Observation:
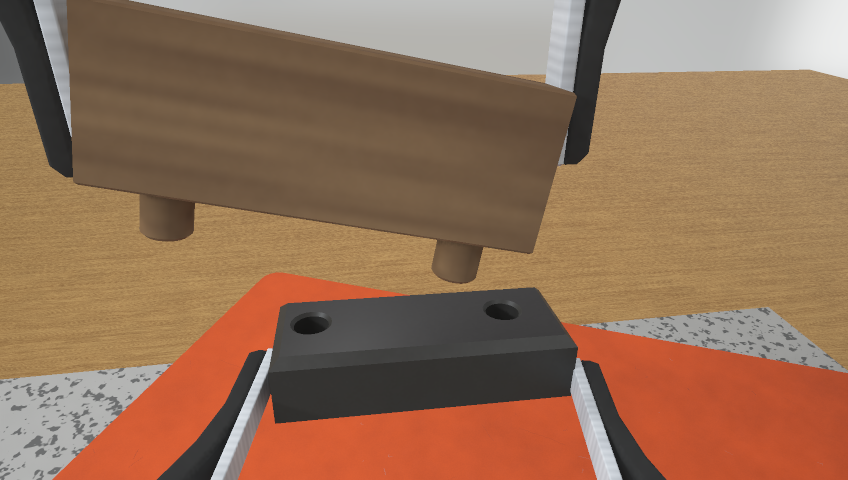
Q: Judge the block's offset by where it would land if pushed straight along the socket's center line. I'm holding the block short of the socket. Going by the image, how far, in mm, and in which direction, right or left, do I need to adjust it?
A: 17.7 mm, right
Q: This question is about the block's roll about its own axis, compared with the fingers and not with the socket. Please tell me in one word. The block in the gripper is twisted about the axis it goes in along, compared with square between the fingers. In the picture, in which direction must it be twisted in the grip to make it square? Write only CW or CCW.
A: CCW
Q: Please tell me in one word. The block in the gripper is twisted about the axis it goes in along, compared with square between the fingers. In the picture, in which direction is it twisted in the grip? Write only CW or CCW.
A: CW
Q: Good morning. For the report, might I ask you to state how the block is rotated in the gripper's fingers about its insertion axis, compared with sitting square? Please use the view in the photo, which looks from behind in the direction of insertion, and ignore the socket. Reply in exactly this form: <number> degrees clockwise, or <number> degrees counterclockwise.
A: 3 degrees clockwise
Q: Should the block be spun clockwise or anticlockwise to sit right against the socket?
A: anticlockwise
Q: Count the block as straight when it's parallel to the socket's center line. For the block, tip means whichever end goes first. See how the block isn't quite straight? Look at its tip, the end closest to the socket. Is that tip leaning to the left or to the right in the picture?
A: Left
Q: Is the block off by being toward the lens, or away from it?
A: Toward the lens, 29.9 mm.
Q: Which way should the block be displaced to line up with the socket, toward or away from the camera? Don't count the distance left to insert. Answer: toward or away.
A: away
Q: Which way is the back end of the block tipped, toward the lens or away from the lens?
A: Away from the lens
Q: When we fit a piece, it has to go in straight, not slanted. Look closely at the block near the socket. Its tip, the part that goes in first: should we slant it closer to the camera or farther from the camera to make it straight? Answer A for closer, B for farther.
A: B
